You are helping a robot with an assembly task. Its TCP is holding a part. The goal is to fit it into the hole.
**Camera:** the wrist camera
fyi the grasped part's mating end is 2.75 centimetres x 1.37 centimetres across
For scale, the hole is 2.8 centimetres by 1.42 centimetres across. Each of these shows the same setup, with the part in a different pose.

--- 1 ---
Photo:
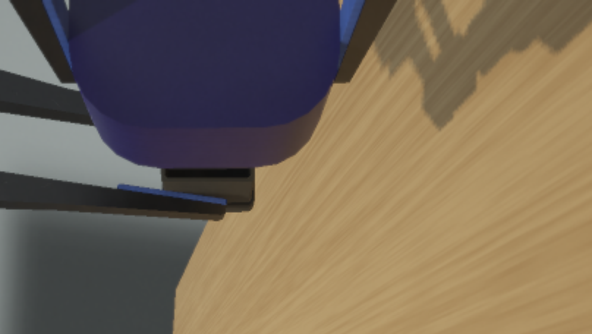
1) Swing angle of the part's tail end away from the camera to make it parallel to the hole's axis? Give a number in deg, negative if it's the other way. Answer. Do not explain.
0

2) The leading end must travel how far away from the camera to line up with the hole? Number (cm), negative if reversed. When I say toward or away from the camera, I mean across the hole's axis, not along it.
0.0
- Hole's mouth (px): [207, 156]
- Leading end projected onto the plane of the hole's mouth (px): [207, 155]

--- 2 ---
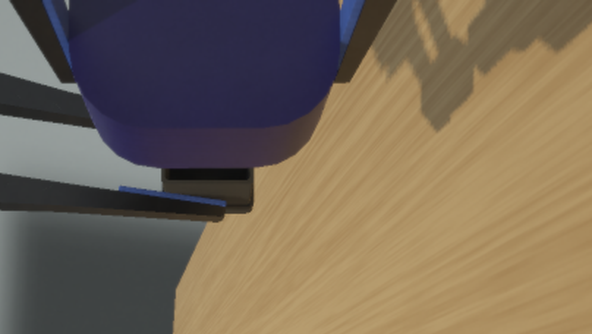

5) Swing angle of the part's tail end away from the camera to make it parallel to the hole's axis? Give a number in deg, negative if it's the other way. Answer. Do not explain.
0

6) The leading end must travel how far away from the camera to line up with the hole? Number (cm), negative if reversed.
0.0
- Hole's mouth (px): [207, 158]
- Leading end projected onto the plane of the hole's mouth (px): [207, 158]

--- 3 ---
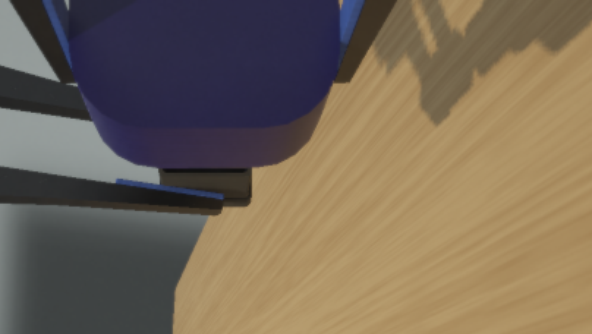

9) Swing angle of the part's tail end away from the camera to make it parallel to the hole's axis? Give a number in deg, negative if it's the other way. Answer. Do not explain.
0

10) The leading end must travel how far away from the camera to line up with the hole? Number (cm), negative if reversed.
+0.2
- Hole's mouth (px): [205, 150]
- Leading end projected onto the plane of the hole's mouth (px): [207, 156]

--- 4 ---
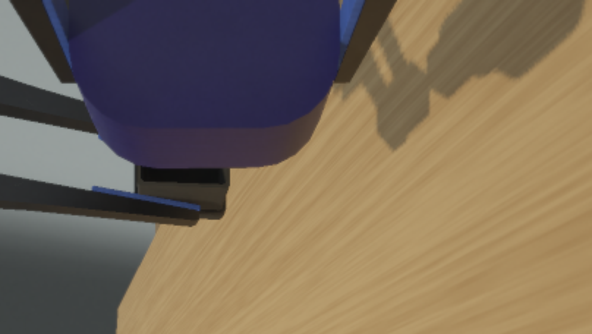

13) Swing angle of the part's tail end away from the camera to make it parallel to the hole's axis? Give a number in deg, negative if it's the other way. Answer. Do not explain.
+3

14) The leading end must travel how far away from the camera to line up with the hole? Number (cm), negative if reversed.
-0.2
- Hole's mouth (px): [183, 161]
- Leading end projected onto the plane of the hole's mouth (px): [204, 160]

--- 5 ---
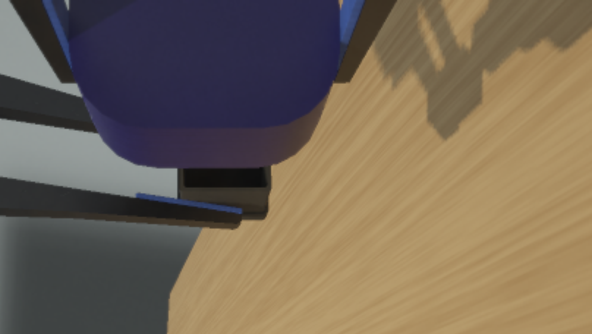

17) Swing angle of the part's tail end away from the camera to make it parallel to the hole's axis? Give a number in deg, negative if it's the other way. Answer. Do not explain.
0

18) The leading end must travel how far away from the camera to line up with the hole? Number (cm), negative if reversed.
-0.2
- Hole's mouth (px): [225, 166]
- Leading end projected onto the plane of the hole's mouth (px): [207, 159]

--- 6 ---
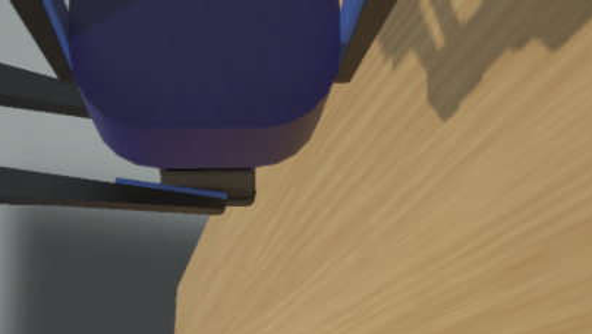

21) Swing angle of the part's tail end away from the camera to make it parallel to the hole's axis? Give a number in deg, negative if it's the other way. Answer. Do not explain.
0

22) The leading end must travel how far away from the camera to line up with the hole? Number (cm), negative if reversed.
0.0
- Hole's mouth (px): [207, 148]
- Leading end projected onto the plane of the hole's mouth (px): [207, 148]

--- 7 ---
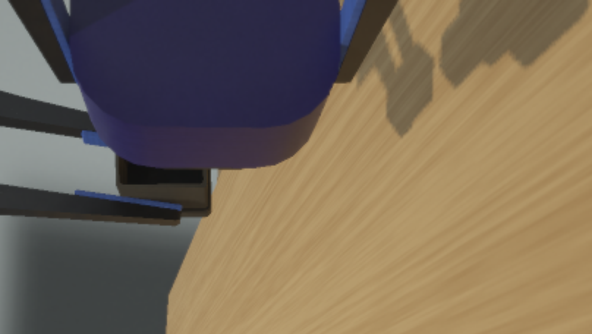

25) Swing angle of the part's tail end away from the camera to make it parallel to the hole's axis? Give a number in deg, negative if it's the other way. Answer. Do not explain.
0

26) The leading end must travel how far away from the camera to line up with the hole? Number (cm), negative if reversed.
+0.2
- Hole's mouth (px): [161, 163]
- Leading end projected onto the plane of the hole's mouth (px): [202, 163]

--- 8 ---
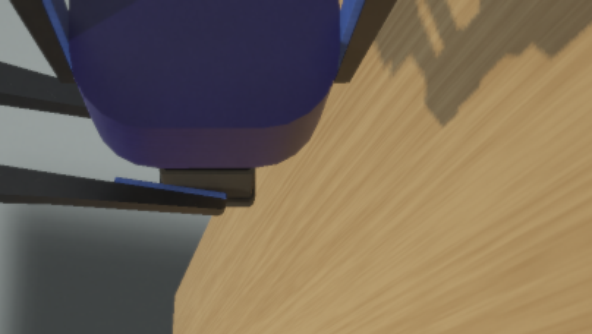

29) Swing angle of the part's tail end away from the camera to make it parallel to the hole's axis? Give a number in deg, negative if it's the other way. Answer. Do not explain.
+1

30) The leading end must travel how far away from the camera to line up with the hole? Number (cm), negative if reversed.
0.0
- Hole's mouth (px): [207, 148]
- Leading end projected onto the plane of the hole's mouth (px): [207, 148]
